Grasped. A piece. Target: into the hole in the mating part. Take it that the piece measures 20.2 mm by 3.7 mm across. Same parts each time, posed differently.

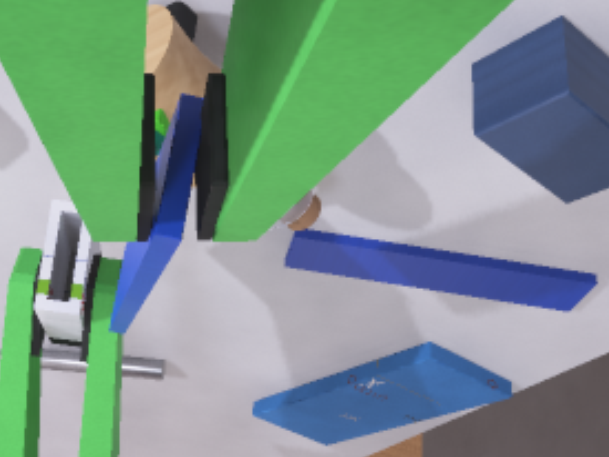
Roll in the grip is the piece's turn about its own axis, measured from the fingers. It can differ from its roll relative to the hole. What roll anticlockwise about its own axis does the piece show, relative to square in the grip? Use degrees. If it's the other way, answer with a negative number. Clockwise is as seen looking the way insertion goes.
-11
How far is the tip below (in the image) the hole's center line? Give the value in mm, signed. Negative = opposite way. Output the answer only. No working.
8.9
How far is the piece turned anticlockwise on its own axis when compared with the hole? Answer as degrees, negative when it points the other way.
-3
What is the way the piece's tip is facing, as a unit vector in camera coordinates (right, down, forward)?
[-0.08, 0.22, 0.97]

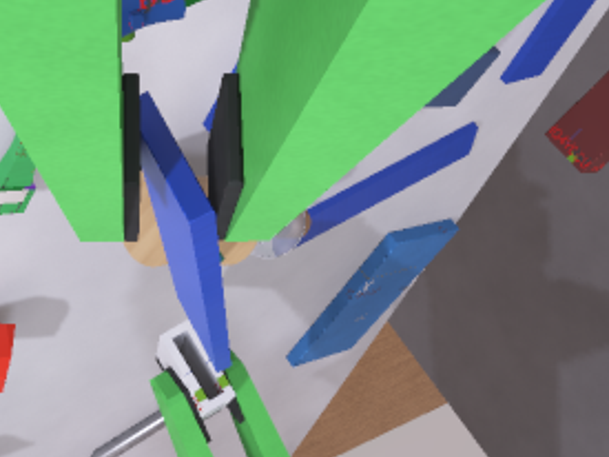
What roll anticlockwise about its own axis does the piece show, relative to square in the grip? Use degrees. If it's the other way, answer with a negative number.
25
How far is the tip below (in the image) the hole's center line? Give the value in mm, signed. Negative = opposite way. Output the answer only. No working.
2.1
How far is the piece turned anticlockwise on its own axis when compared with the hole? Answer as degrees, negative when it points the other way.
-5
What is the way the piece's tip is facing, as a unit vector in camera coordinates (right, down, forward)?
[0.13, 0.33, 0.93]

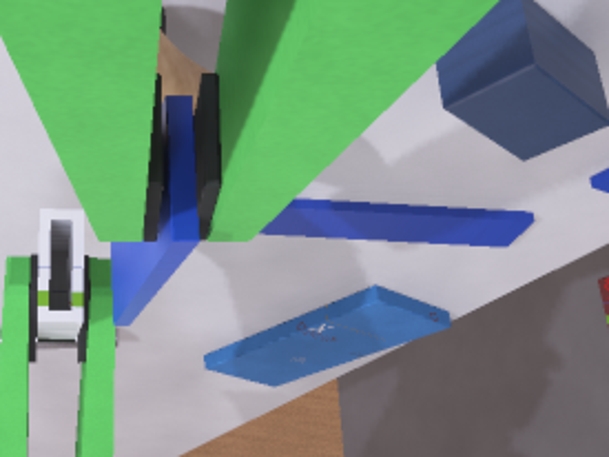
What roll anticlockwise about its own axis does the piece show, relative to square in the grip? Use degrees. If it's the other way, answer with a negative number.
2
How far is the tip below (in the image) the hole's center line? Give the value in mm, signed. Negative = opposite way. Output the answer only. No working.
4.8
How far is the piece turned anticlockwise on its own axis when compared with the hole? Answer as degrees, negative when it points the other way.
2
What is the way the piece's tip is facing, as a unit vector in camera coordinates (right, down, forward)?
[-0.09, 0.20, 0.98]

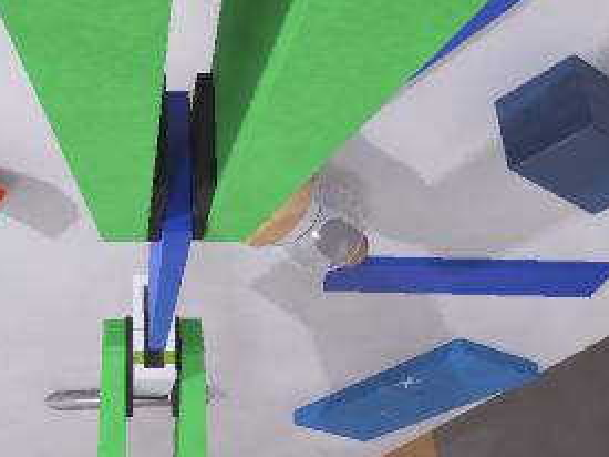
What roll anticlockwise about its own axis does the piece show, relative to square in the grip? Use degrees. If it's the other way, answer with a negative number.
0
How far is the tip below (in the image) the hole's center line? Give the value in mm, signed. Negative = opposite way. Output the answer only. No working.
0.0
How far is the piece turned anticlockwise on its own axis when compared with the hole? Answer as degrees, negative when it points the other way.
0
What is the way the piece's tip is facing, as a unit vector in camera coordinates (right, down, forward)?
[0.01, 0.26, 0.96]

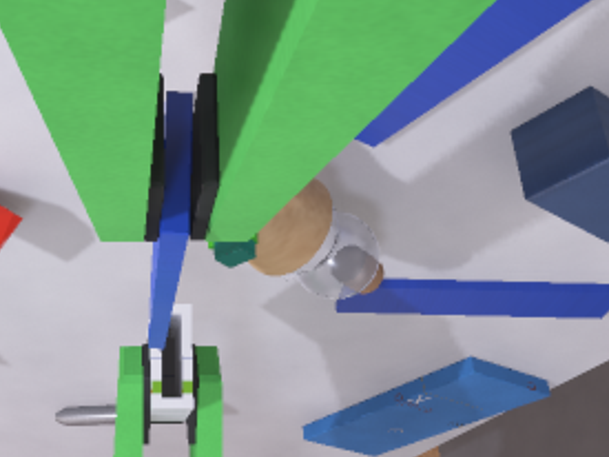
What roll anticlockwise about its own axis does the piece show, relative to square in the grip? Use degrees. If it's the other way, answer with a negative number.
-3
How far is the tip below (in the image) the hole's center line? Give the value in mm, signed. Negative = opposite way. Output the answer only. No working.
-7.4
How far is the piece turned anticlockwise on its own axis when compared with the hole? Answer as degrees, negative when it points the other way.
-3
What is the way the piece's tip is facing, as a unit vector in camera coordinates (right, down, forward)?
[0.01, 0.26, 0.96]

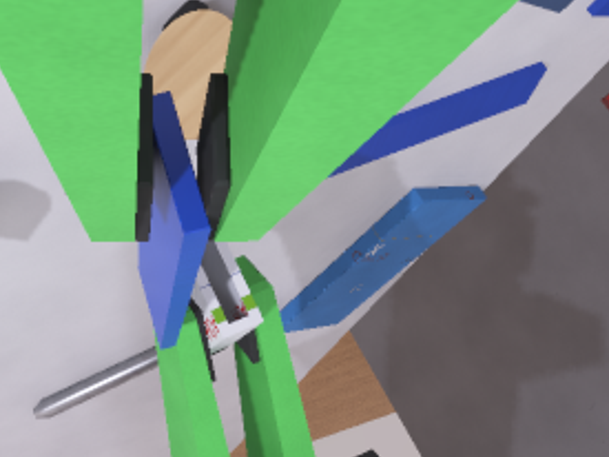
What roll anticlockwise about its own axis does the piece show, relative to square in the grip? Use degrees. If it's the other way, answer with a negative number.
14
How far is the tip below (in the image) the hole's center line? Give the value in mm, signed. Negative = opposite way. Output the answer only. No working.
7.4
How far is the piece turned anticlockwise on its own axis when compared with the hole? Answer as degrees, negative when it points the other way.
-9
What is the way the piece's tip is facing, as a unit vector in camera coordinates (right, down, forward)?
[0.01, 0.26, 0.96]

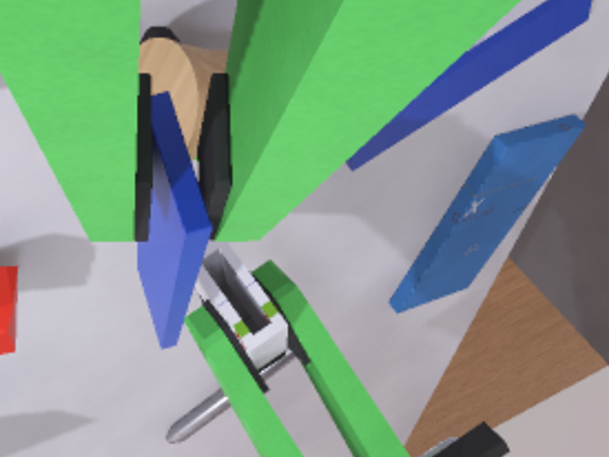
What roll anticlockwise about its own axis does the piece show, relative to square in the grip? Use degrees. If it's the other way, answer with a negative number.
16
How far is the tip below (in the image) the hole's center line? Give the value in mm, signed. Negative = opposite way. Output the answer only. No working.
4.1
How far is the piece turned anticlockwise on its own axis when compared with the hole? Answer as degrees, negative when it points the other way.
-17
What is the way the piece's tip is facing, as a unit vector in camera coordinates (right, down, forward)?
[0.01, 0.26, 0.96]

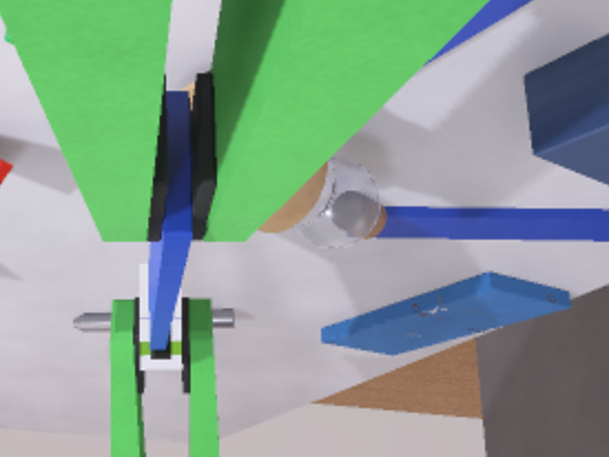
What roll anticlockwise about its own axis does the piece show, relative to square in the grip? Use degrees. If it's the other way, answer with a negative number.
0
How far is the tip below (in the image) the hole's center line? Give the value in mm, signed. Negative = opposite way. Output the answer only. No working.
-1.8
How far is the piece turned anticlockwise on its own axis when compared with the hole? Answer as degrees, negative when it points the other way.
0
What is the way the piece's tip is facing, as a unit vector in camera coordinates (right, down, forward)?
[0.01, 0.26, 0.96]
